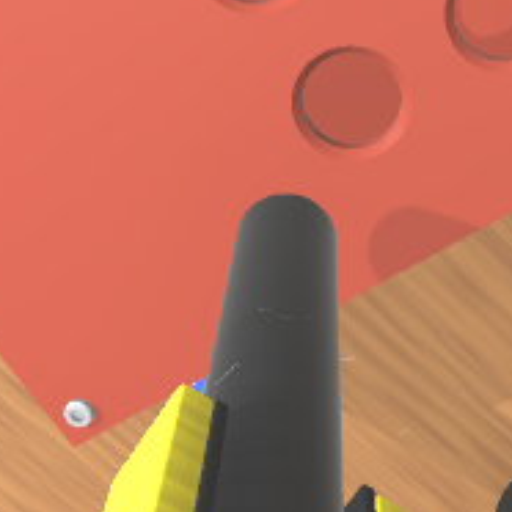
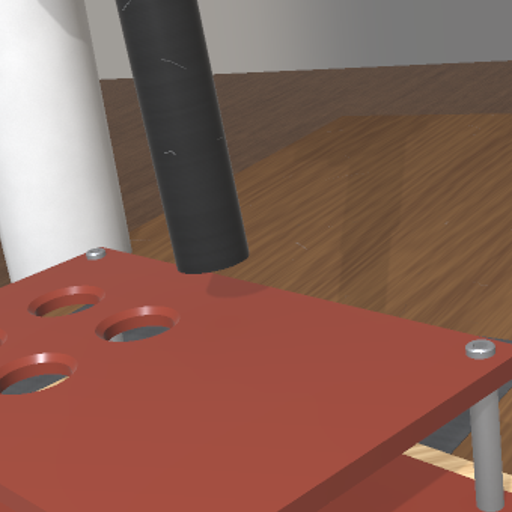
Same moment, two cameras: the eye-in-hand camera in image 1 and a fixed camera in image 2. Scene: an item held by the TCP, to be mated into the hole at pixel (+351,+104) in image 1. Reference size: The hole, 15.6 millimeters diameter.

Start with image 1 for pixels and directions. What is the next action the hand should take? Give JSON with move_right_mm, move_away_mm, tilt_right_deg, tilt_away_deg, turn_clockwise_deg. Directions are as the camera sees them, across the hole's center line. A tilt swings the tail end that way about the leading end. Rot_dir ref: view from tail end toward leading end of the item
{"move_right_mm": 5.7, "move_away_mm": -18.5, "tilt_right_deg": -3, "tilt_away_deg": 3, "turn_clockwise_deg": 0}
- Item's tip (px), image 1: [286, 240]
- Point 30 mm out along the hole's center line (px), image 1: [341, 173]
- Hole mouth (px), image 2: [137, 323]
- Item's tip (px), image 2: [213, 261]
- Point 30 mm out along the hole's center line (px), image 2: [110, 188]
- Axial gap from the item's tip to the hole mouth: 1.3 cm
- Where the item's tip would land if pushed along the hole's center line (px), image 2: [223, 321]
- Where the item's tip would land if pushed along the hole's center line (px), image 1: [294, 206]
